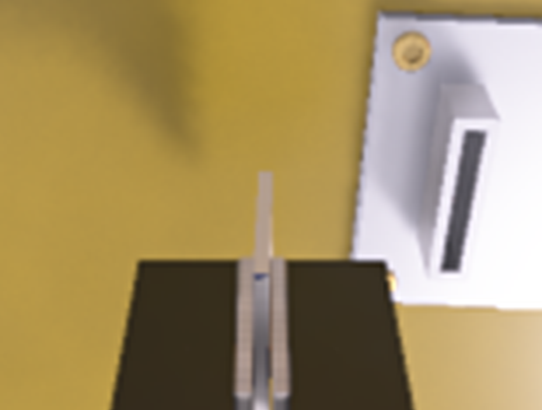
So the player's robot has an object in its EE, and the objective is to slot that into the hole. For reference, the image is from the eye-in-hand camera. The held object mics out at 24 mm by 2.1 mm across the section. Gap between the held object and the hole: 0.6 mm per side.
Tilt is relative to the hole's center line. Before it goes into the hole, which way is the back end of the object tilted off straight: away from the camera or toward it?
The back end is tilted 3° toward the camera.
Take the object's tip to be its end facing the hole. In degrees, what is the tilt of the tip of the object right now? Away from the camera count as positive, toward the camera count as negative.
+3°
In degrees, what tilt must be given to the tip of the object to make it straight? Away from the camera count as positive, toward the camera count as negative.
-3°
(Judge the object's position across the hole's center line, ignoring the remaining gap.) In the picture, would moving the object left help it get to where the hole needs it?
No
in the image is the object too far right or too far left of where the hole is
too far left
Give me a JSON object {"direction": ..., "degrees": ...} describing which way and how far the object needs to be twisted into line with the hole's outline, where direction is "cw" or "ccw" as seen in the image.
{"direction": "cw", "degrees": 2}
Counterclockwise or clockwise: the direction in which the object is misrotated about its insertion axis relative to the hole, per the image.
counterclockwise
